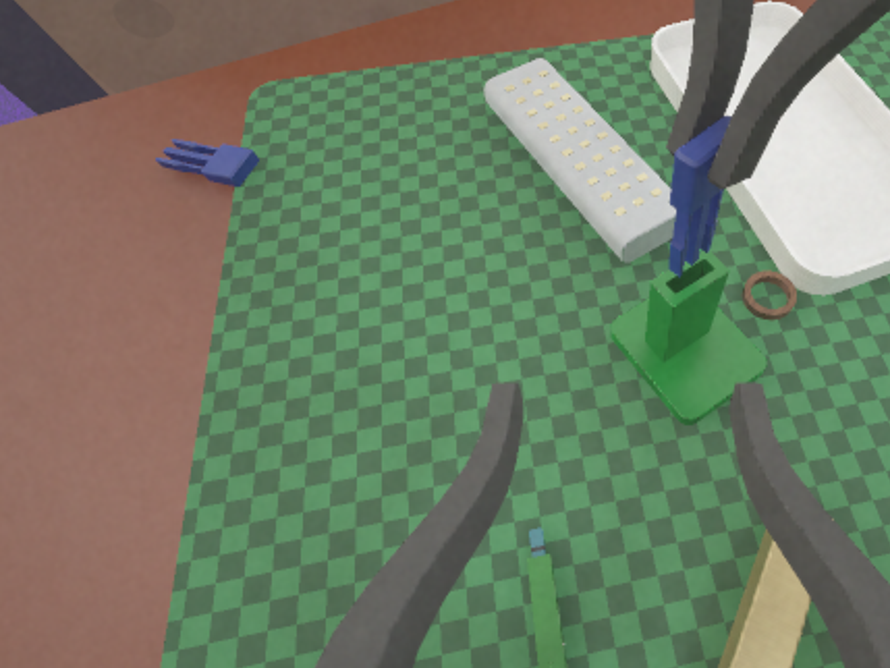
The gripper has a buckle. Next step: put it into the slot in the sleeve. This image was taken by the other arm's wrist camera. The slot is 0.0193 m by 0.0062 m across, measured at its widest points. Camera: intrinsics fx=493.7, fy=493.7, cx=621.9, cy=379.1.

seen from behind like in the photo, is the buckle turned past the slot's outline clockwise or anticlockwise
anticlockwise
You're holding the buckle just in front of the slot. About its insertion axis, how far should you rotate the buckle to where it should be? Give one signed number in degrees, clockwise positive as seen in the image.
+9.3°
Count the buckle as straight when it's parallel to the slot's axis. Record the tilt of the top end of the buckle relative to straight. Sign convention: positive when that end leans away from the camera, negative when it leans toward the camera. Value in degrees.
2.5°
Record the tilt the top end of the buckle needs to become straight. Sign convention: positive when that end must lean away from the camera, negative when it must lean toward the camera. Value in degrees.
-2.5°
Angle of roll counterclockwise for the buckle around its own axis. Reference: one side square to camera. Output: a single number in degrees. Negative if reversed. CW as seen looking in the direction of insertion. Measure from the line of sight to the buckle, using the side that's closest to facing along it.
-32.9
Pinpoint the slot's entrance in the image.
(690, 275)
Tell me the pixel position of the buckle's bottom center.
(689, 259)
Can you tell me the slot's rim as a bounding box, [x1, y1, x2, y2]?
[664, 258, 715, 294]
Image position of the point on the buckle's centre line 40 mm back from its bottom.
(707, 162)
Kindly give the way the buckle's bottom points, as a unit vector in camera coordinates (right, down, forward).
[0.00, 0.45, 0.89]
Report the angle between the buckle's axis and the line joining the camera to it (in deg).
41.0°
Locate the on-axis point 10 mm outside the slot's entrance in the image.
(694, 258)
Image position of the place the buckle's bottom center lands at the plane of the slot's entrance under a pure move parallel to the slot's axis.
(685, 277)
